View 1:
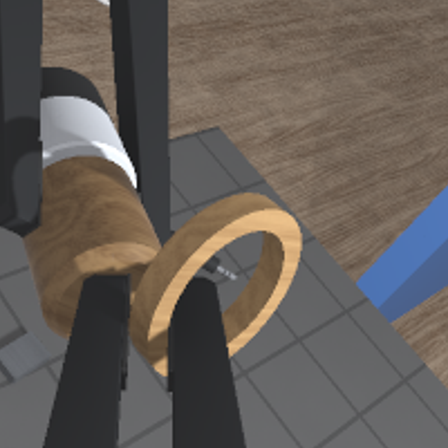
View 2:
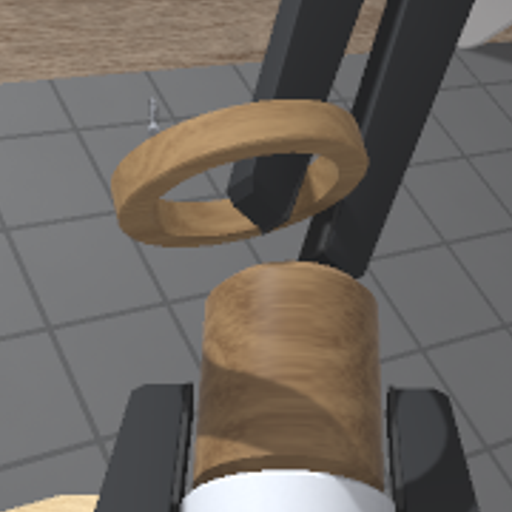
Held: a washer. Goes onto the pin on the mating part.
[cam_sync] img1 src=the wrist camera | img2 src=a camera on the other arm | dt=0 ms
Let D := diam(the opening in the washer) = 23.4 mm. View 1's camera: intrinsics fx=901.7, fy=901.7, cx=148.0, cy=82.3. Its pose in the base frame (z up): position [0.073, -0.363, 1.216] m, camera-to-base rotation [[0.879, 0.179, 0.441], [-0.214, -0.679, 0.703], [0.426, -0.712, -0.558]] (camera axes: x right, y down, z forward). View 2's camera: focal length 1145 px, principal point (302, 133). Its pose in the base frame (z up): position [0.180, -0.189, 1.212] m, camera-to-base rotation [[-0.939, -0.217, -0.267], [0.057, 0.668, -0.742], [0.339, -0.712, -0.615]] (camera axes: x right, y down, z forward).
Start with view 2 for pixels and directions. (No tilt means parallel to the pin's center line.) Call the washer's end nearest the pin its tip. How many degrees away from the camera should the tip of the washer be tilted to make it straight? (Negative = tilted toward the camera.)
-13°
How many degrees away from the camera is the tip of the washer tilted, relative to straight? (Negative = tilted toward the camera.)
13°
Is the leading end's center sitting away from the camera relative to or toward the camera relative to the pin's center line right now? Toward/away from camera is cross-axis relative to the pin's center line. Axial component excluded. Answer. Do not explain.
toward
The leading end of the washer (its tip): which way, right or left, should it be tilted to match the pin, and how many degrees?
Left, 16°
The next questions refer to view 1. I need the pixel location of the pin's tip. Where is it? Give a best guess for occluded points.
(111, 303)
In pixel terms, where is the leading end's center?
(207, 276)
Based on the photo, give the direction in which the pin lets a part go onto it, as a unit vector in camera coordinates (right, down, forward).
[-0.29, -0.52, 0.80]
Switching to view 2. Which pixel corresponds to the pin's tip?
(292, 297)
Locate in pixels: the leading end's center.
(245, 197)
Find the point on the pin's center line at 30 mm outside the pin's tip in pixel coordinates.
(295, 113)
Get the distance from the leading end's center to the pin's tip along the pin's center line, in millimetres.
5.4 mm
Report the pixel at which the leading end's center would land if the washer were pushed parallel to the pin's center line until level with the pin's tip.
(243, 235)
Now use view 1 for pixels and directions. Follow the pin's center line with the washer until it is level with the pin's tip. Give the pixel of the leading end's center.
(196, 253)
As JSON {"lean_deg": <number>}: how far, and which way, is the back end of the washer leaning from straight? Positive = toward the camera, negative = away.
{"lean_deg": -7}
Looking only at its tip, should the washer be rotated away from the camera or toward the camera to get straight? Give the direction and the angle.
Away from the camera, 7°
